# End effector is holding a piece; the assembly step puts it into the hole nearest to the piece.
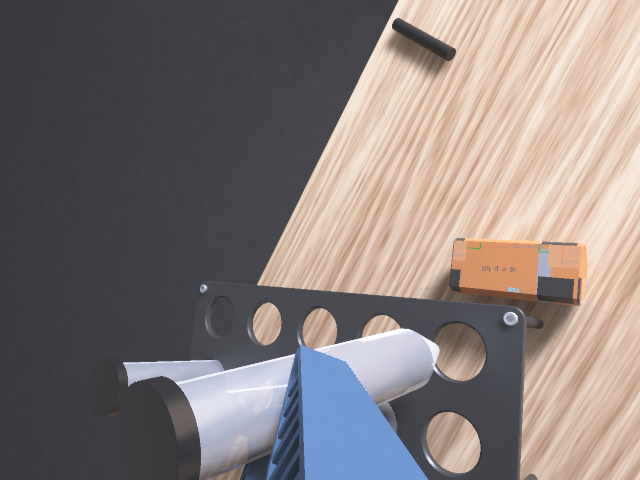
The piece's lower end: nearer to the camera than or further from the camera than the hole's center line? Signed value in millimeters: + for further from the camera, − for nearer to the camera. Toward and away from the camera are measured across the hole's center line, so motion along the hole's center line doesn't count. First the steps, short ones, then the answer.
Tip at (433, 349), hole at (456, 351)
Gap along the axis ≈ 15.9 mm
Pushed straight in, it lands at (446, 349)
Its miss has a component of 9.5 px further from the camera
Scale that way ≈ 2.15 px/mm
Offset = 9.5 / 2.15 = 4.4 mm
So: 4.4
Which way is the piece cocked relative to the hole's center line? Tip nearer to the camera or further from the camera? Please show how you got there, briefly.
If it were straight, the piece would be seen about 22° from end-on
It's seen about 31° from end-on
Its rear end leans 31 - 22 = 9° further from the camera, so its tip points nearer to the camera
So: nearer
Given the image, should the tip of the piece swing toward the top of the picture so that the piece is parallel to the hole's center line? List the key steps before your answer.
Tip at (433, 349)
50 mm back along its center line: (361, 373)
If it were straight, that would be at (376, 350)
The difference has a component of 23.1 px toward the bottom of the picture
At about 3.01 px/mm, that's 23.1 / 3.01 = 7.7 mm
Its rear end leans asin(7.7 / 50) = 9° that way, so its tip points toward the top of the picture
So: no
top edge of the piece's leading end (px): (432, 343)
